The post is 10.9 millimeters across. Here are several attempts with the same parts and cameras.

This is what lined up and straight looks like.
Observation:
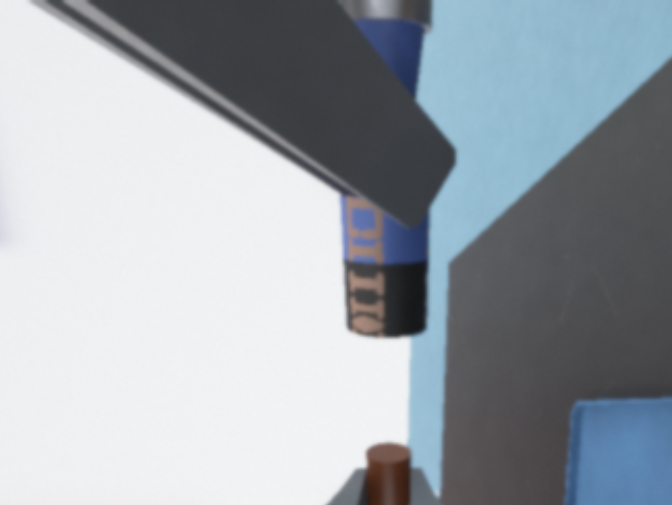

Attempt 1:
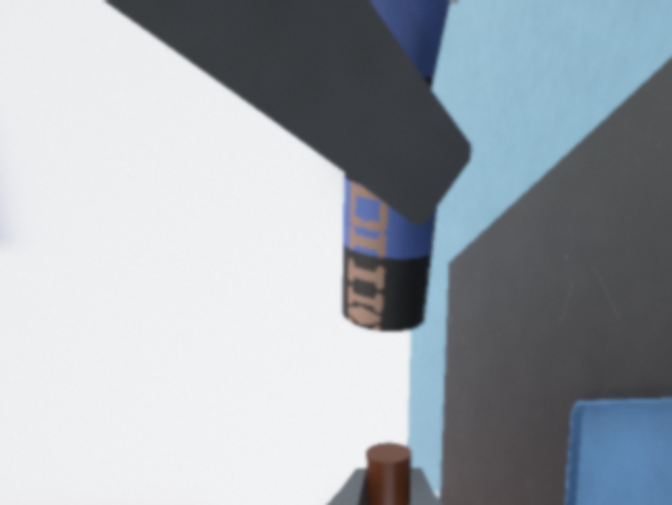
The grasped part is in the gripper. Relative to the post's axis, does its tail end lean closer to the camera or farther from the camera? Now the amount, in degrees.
9° closer
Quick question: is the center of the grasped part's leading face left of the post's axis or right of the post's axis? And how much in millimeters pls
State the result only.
0.7 mm left
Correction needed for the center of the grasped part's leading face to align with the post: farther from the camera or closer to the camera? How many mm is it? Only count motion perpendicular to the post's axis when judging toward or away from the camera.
2.1 mm farther
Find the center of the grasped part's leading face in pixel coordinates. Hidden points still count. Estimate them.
[383, 315]
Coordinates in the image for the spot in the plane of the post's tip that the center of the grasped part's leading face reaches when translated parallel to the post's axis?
[385, 455]

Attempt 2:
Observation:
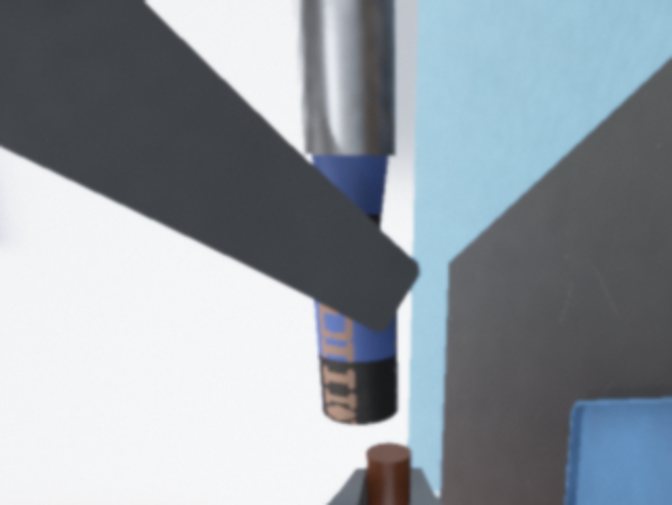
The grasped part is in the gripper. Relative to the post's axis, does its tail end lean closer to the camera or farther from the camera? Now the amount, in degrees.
0°
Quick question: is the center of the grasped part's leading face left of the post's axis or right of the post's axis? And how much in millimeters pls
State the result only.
6.1 mm left
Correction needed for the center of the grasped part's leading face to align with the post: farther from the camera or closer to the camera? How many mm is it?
1.5 mm farther
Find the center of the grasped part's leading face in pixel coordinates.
[360, 411]
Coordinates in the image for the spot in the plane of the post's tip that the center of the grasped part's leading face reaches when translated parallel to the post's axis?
[362, 455]

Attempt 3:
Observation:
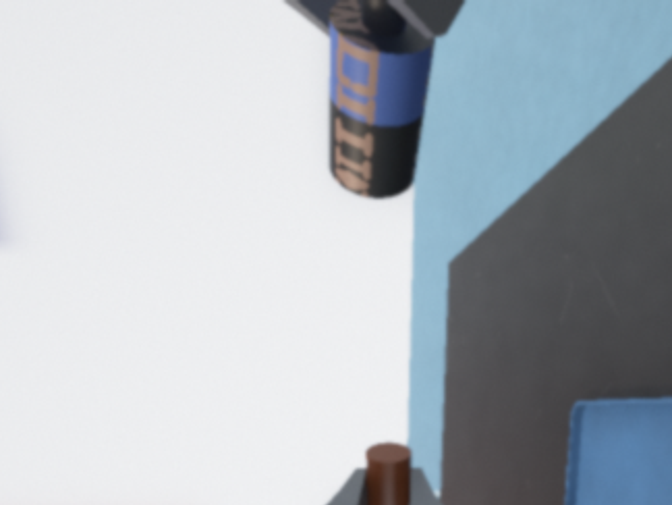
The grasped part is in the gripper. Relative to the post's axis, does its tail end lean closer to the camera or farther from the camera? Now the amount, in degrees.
33° closer
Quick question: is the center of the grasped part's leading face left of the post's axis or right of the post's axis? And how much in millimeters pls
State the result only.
2.4 mm left
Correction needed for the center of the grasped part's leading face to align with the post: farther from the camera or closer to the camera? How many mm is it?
9.8 mm closer
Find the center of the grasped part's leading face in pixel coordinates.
[372, 171]
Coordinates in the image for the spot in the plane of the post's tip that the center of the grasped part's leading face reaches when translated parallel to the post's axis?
[378, 434]

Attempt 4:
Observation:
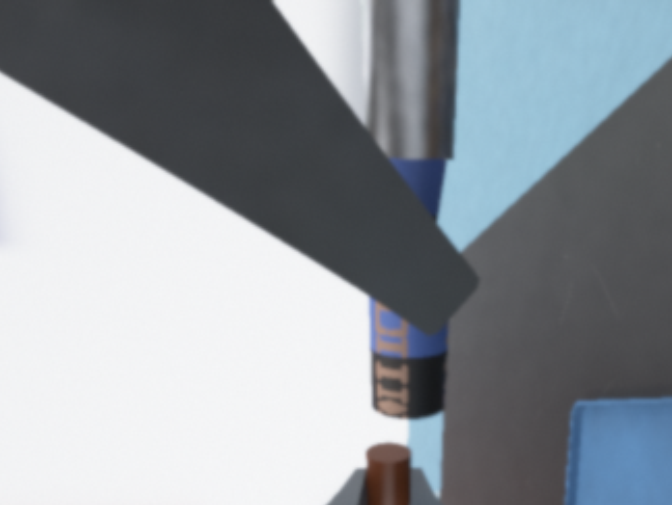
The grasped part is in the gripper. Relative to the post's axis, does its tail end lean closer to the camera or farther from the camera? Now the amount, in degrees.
0°
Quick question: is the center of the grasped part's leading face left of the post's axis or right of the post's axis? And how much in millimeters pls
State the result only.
4.6 mm right
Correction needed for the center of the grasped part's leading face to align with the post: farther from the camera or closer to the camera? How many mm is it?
2.3 mm closer
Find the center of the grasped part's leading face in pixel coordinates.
[408, 405]
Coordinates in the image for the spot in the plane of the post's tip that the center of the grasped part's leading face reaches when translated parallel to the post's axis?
[408, 447]

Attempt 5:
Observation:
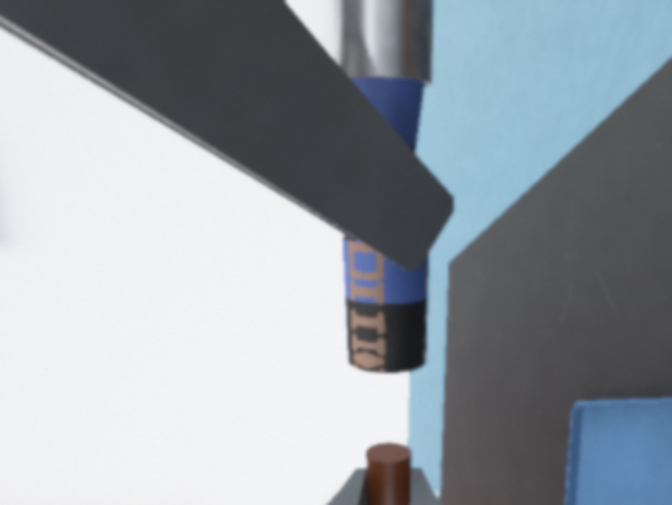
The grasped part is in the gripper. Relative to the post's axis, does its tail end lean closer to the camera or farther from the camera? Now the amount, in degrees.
0°
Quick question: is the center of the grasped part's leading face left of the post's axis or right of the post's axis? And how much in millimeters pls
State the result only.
0.1 mm left
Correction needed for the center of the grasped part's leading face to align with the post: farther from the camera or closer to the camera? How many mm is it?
0.0 mm
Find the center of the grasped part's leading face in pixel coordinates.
[387, 361]
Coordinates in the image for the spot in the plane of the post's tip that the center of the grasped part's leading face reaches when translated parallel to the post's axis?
[388, 451]

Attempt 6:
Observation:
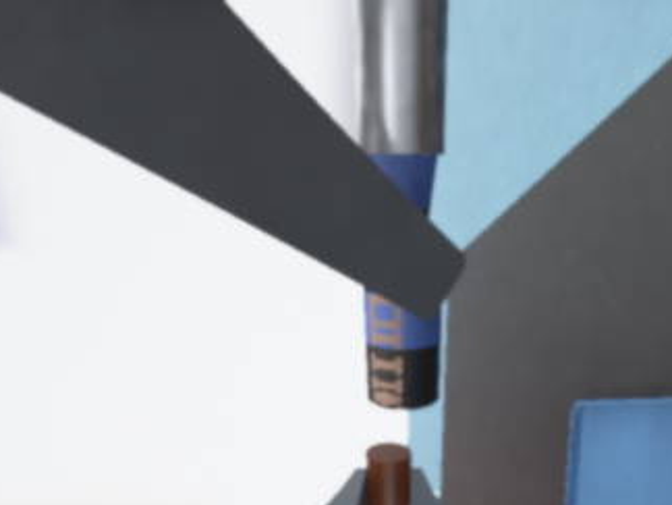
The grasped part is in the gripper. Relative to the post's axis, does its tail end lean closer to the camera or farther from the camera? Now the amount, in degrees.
0°
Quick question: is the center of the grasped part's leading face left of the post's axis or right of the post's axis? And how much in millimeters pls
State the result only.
3.6 mm right
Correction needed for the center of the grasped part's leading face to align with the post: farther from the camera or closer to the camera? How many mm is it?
5.8 mm closer
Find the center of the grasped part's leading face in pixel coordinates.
[403, 397]
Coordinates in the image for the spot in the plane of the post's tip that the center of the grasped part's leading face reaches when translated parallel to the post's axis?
[403, 441]
